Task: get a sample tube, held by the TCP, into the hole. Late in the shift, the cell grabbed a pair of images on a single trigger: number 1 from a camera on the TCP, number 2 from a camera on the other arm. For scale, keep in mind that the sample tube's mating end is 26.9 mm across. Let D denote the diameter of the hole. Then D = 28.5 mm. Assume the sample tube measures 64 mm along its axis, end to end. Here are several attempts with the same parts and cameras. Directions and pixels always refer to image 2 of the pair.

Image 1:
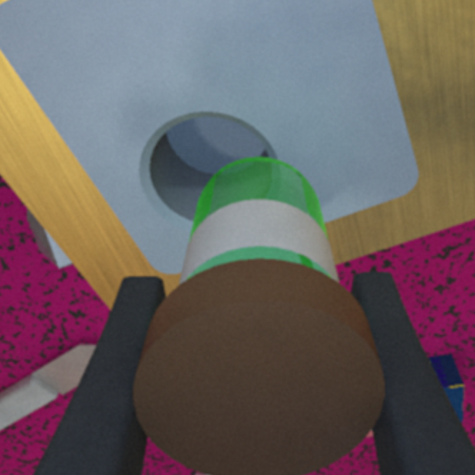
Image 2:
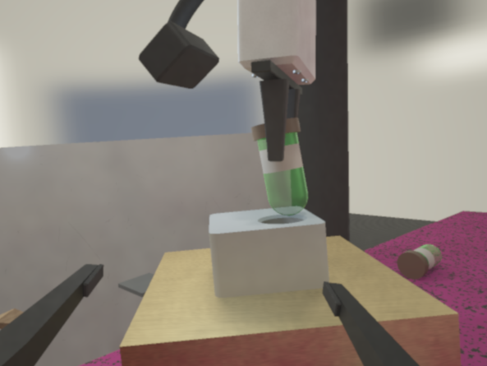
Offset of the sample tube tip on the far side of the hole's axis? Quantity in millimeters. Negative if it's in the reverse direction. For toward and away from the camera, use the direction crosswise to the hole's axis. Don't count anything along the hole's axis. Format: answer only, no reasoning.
10.0

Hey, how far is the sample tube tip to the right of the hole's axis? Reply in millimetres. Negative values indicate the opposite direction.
6.2

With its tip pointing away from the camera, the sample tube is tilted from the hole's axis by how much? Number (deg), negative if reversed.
-1
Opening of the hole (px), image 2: (282, 218)
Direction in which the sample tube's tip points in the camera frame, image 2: [0.19, 0.98, 0.03]

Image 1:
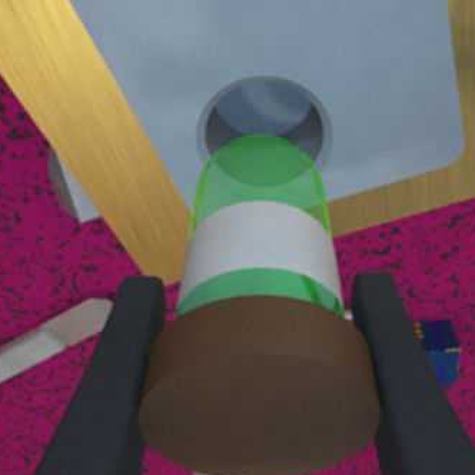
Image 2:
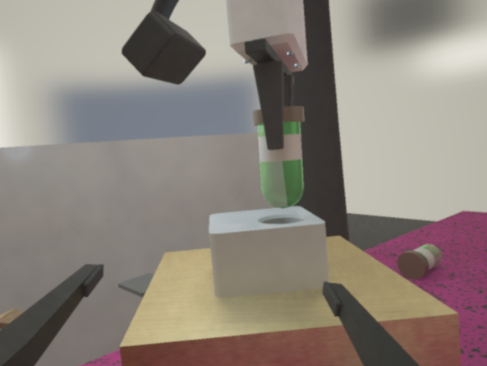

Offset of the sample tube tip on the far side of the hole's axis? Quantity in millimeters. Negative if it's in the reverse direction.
-1.4

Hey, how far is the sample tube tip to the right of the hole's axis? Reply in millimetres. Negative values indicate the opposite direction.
1.5

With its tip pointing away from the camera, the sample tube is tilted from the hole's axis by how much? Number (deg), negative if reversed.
1
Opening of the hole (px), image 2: (282, 218)
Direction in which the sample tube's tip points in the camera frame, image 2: [0.07, 0.99, 0.09]

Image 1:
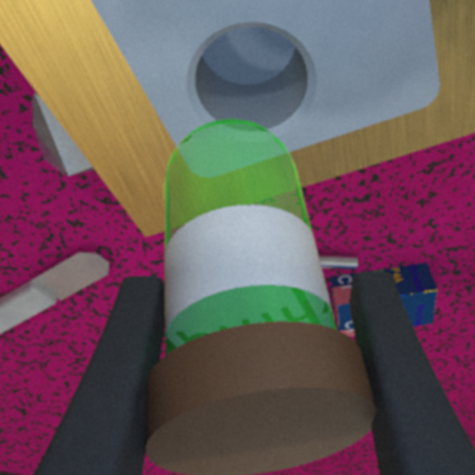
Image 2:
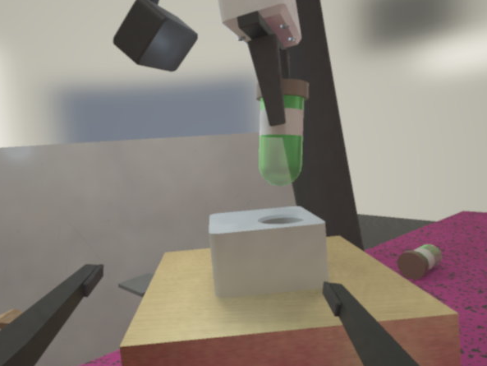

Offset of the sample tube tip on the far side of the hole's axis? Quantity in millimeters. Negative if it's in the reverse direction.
-6.9

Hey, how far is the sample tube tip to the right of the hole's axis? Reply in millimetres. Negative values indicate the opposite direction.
0.1

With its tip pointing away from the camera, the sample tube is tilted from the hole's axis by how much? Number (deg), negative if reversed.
-3
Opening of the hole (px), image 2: (282, 218)
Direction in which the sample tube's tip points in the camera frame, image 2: [-0.02, 1.00, 0.04]

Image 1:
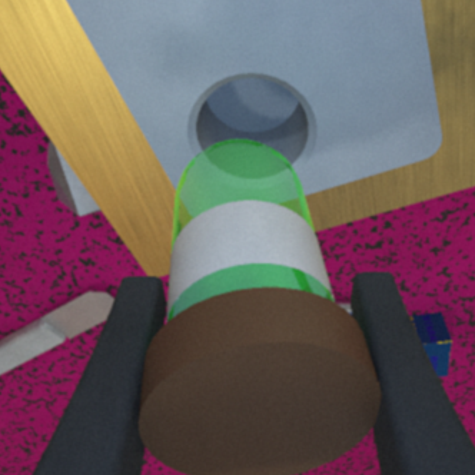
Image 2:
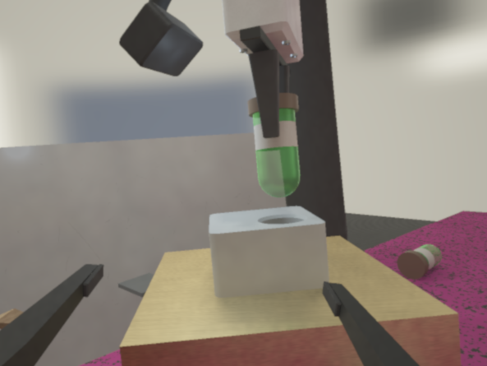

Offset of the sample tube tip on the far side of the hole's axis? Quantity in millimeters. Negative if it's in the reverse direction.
-3.7

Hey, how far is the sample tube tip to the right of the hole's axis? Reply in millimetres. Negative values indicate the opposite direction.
0.2

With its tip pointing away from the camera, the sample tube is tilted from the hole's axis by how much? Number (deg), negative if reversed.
-5
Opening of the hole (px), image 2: (282, 218)
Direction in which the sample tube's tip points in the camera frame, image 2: [0.08, 1.00, -0.01]
